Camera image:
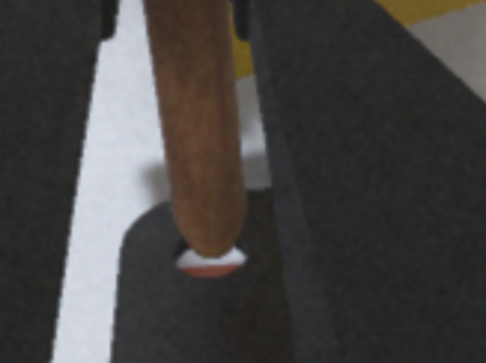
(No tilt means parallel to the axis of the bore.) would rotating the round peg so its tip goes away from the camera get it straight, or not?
no
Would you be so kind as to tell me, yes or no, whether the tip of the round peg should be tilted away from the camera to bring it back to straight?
No
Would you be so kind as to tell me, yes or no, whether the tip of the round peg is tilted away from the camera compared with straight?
Yes
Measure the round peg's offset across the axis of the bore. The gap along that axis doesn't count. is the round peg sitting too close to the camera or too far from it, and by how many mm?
too close to the camera, 5.3 mm
